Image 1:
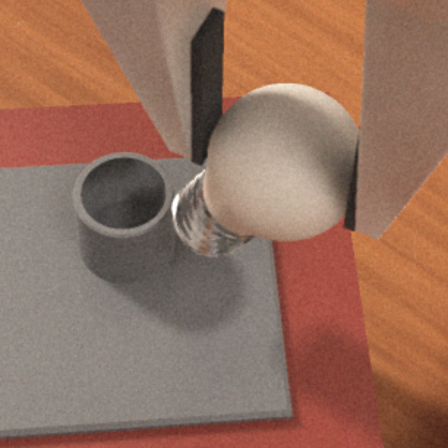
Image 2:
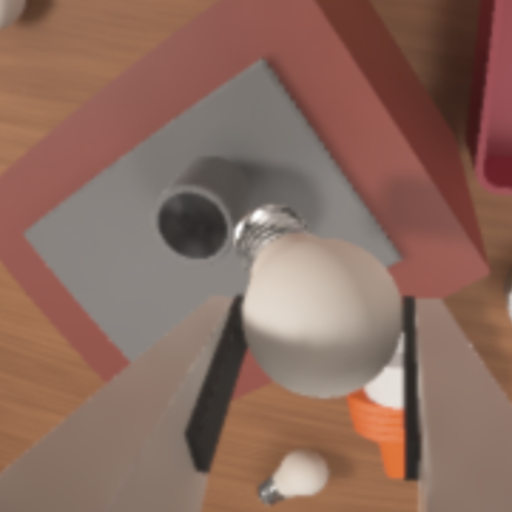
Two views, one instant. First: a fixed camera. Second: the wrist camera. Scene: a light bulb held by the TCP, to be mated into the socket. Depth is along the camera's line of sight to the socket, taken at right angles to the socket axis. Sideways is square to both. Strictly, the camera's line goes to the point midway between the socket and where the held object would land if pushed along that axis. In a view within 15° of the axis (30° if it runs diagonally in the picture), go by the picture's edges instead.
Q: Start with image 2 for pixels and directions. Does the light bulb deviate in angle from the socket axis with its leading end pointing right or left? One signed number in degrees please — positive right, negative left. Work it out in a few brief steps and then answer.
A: Leading end at [269, 236]
30 mm back along its center line: [325, 321]
If it were straight, that would be at [233, 330]
The difference has a component of 77.3 px right
At about 6.82 px/mm, that's 77.3 / 6.82 = 11.3 mm
Its tail end leans asin(11.3 / 30) = 22° that way, so its leading end points left
Final answer: -22

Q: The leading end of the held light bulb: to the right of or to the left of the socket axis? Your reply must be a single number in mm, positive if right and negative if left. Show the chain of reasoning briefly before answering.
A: Leading end at [269, 236], socket at [192, 226]
Gap along the axis ≈ 3.7 mm
Pushed straight in, it lands at [272, 227]
Its miss has a component of 72.0 px right
Scale that way ≈ 5.17 px/mm
Offset = 72.0 / 5.17 = 13.9 mm
Final answer: +13.9
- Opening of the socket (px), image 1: [123, 192]
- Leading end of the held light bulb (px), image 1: [207, 219]
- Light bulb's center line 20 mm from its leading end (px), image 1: [259, 181]
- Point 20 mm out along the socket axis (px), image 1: [119, 125]
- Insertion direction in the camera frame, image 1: [-0.04, 0.56, 0.83]
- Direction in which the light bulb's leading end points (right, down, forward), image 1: [-0.43, 0.33, 0.84]
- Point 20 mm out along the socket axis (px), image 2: [159, 278]
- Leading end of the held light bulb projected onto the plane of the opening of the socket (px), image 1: [207, 230]

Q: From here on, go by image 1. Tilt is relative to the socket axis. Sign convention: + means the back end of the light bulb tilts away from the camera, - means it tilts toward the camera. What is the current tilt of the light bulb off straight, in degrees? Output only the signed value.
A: -14

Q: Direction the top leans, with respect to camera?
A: Toward the camera.
